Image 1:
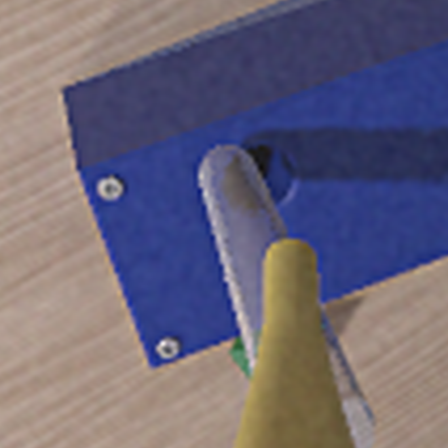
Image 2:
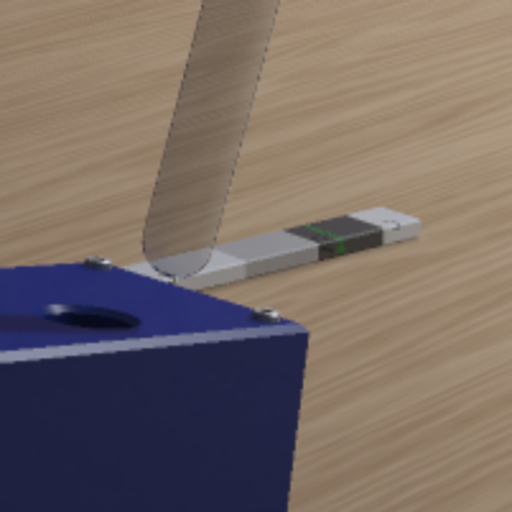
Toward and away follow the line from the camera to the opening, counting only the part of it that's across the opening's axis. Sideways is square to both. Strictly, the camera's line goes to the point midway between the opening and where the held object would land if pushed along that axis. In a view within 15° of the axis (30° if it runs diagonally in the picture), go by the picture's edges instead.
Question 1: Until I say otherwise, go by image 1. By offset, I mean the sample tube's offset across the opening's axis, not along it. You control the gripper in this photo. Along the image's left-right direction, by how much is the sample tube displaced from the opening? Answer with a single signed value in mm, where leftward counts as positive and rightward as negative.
+5.3 mm
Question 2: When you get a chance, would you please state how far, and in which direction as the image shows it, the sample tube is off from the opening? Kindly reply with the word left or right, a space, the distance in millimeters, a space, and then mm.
left 5.3 mm
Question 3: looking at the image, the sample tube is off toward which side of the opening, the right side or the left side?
the left side
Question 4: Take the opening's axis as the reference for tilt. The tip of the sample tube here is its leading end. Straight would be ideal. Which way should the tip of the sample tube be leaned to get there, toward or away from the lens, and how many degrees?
Toward the lens, 9°
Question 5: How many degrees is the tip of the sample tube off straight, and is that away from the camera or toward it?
9°, away from the camera
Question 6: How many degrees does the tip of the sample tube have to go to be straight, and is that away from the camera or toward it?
9°, toward the camera
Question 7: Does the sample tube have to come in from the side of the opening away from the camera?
No
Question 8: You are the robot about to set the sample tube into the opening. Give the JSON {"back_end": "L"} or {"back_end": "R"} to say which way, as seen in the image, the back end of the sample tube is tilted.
{"back_end": "L"}
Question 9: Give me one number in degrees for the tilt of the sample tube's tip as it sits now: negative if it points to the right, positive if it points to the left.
-2°
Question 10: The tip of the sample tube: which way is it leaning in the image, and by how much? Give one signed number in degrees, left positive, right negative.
-2°
